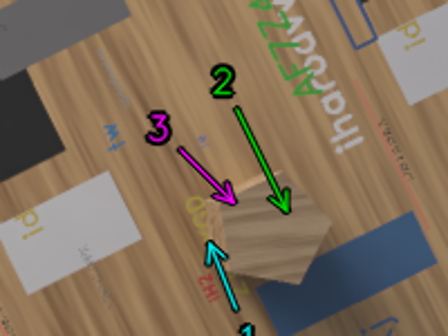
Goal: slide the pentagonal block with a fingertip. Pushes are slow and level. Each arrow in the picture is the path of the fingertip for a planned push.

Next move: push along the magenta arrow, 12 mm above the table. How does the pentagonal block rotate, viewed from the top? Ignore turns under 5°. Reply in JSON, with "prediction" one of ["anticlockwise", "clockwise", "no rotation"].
{"prediction": "no rotation"}
